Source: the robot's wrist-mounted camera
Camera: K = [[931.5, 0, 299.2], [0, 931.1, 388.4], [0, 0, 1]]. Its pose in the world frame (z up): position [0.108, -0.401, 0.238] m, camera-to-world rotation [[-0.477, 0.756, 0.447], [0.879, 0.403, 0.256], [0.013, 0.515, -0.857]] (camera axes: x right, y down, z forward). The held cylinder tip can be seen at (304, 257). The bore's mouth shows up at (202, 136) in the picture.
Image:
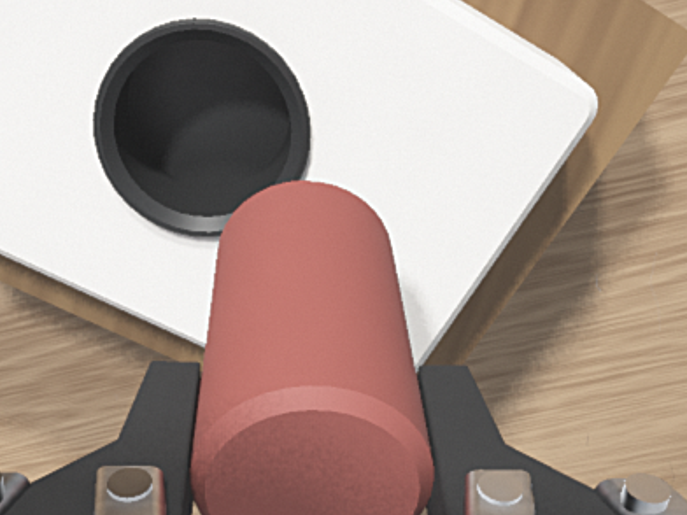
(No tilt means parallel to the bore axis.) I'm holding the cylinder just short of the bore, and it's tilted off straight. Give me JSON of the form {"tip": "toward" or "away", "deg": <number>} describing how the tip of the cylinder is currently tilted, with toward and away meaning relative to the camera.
{"tip": "toward", "deg": 6}
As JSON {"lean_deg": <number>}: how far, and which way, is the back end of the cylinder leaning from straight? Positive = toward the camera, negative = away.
{"lean_deg": -6}
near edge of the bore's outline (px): (207, 43)
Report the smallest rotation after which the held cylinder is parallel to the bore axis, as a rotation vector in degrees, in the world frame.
[3, -5, 0]
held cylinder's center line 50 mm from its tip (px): (311, 471)
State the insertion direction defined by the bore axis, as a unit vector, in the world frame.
[0.00, 0.00, -1.00]
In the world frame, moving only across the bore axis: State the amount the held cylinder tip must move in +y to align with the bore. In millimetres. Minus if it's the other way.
-21.2
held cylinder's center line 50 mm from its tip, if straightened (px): (312, 434)
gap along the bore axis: 21.5 mm
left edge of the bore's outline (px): (112, 126)
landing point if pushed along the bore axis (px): (302, 209)
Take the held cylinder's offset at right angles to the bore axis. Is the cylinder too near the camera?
No
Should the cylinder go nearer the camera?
Yes
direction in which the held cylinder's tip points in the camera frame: [-0.01, -0.60, 0.80]
